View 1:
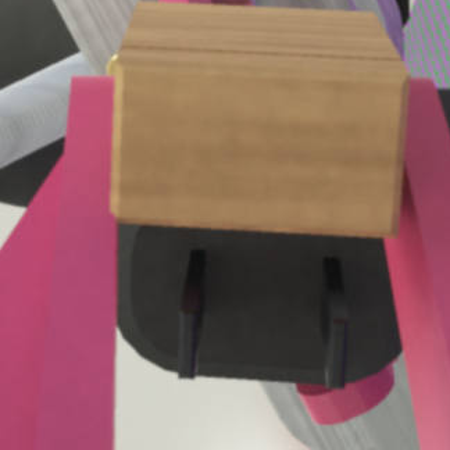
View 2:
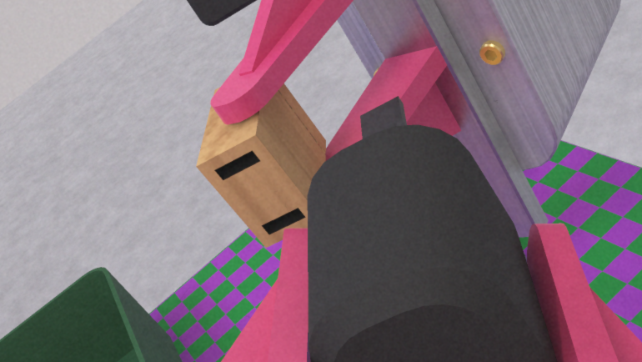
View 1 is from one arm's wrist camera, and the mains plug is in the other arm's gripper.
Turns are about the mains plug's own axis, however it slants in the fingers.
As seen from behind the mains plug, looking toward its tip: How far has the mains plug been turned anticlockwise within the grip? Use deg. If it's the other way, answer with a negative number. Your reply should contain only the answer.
29.5
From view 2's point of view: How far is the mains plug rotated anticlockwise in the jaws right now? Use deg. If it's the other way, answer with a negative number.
29.5
